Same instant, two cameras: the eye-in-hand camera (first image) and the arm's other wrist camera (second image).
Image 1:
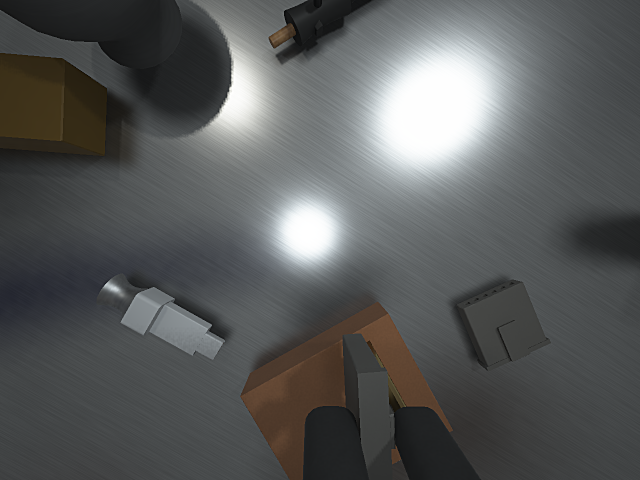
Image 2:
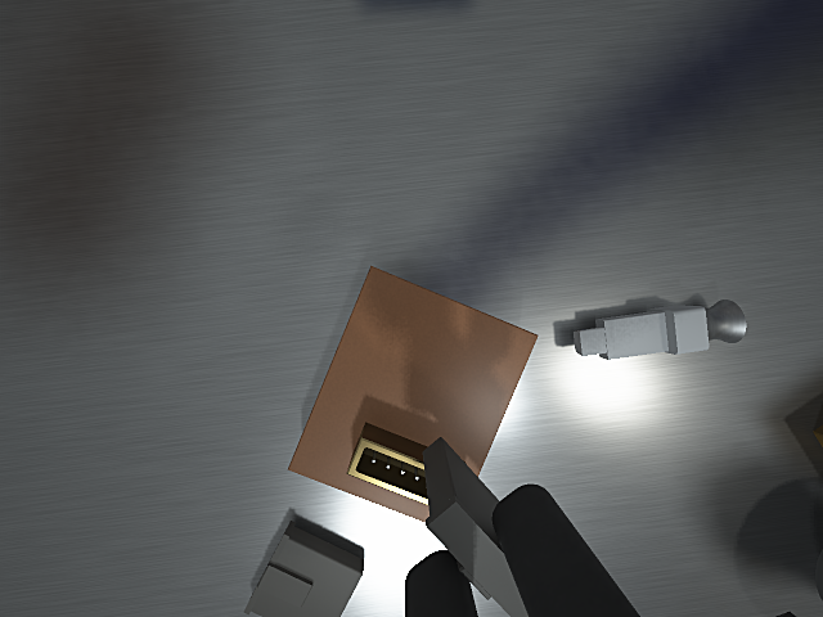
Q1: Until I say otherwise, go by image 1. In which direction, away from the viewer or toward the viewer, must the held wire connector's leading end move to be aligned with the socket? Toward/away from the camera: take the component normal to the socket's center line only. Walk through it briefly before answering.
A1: Image 1: leading end at [353, 374], socket at [385, 401]
Image 2: leading end at [465, 482], socket at [410, 478]
Let g be the gap along the axis, d the offset away from image 1's camera, and s the offset to the right in image 1
s ≈ -7.1 mm
In image 1 it looks -10.7 mm out along the axis: 0.56 g + 0.83 d + 0.05 s = -10.7
In image 2 it looks 1.7 mm out along the axis: 0.46 g - 0.5 d + 0.73 s = 1.7
Solving: g = 0.8 mm, d = -13.0 mm
=> Away
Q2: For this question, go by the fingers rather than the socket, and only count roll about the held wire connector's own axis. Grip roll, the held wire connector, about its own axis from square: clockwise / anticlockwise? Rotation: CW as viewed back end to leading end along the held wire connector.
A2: Anticlockwise
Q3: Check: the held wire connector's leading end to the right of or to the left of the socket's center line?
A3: Left
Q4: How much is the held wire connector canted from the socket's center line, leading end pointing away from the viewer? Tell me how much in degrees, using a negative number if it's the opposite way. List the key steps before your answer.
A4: Leading end at [353, 374]
20 mm back along its center line: [366, 410]
If it were straight, that would be at [364, 412]
The difference has a component of 1.5 px toward the viewer
At about 3.57 px/mm, that's 1.5 / 3.57 = 0.4 mm
Its back end leans asin(0.4 / 20) = 1° that way, so its leading end points away from the viewer
=> 1
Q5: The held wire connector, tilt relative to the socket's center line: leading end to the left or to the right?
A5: Left
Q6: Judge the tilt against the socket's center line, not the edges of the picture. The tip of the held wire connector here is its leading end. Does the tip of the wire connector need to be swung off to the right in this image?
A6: Yes.
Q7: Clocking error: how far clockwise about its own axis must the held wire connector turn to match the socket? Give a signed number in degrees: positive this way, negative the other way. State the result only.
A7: -26
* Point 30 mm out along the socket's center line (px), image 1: [417, 476]
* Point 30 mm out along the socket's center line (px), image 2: [413, 560]
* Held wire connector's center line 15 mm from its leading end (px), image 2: [477, 519]
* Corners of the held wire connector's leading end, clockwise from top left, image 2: [421, 452], [440, 435], [509, 511], [490, 527]
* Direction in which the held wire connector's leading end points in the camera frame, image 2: [-0.03, -0.09, 1.00]
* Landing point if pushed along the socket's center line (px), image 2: [465, 480]
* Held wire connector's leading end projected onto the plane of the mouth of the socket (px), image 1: [353, 373]
